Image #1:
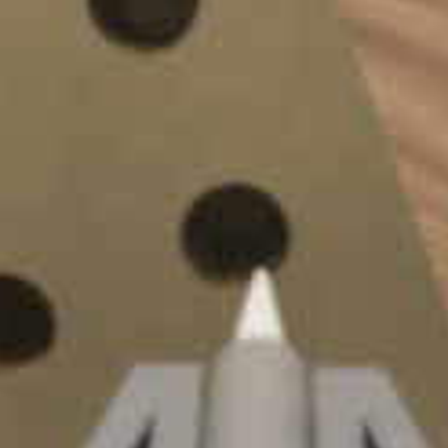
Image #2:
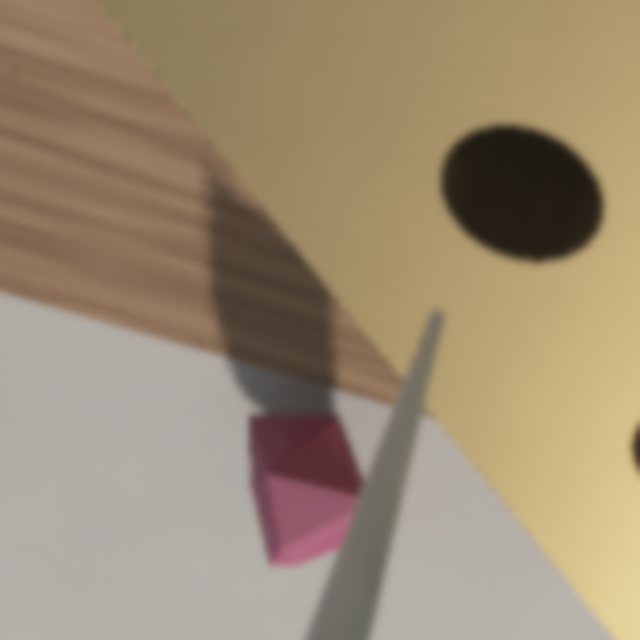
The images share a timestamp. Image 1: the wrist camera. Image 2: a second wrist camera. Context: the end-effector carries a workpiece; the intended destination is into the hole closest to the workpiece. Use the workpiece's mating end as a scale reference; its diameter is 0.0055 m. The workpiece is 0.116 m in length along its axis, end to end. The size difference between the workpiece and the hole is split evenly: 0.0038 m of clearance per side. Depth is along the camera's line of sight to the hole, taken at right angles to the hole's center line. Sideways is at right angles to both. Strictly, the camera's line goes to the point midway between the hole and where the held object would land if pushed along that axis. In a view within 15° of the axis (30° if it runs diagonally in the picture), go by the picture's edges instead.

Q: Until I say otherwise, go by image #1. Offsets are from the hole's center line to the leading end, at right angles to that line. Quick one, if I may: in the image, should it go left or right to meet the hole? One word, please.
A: left
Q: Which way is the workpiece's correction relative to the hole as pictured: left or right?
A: Left
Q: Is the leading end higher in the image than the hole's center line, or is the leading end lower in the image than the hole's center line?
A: lower
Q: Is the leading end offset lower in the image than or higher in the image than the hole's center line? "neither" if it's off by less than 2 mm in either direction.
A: neither
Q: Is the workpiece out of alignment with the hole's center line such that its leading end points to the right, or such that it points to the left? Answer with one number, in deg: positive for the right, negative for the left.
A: 0.1
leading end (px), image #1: (261, 275)
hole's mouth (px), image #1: (234, 238)
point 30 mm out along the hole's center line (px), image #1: (229, 279)
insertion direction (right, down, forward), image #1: [0.12, -0.24, 0.96]
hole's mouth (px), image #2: (522, 195)
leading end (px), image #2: (437, 314)
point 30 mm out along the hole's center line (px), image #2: (452, 444)
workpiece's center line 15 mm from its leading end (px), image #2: (396, 449)
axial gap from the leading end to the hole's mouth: 0.0173 m
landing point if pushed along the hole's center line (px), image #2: (479, 178)
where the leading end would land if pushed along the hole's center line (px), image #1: (261, 251)
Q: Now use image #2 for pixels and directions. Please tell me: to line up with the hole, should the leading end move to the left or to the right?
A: right
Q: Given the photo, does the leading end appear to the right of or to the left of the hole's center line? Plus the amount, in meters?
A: 0.0035 m left
